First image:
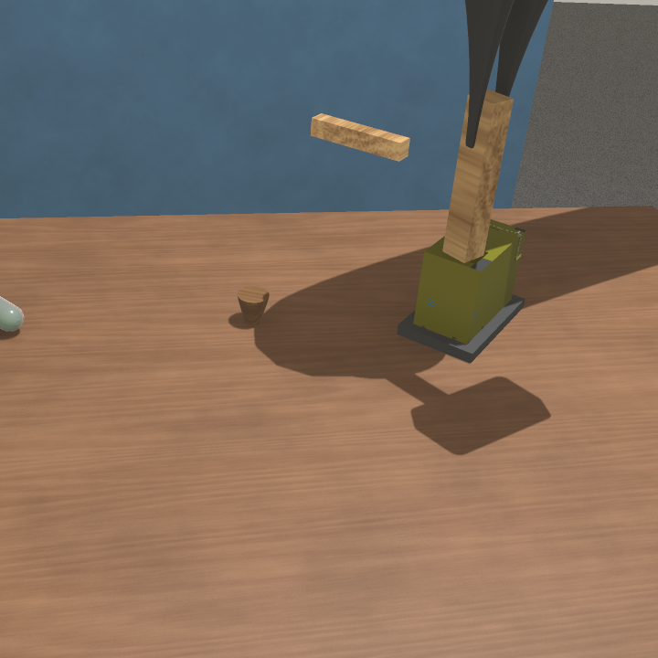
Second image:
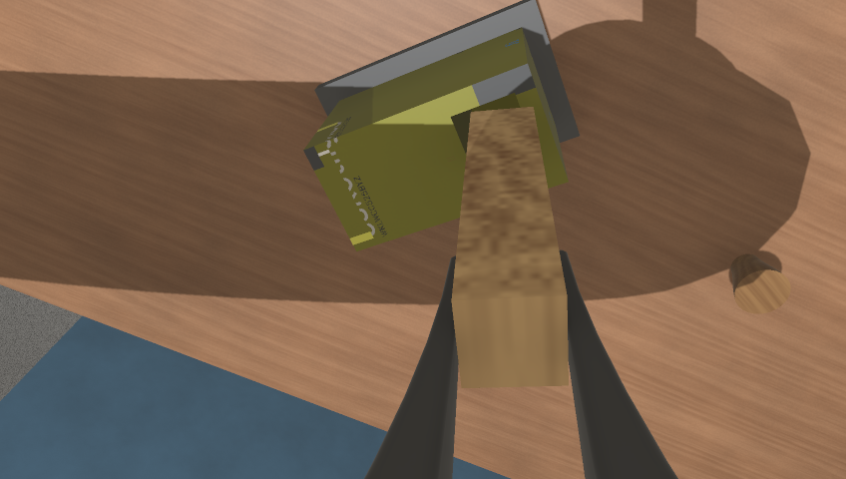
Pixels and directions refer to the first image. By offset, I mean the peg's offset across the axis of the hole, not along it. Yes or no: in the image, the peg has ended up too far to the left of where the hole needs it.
Yes

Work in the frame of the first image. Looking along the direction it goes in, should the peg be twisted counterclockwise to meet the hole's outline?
Yes.

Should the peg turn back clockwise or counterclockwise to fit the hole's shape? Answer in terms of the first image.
counterclockwise

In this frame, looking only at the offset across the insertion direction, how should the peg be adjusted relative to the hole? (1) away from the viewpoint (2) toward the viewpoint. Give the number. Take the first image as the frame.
1

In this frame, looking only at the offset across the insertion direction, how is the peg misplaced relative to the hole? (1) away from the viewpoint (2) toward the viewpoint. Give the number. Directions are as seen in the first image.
2
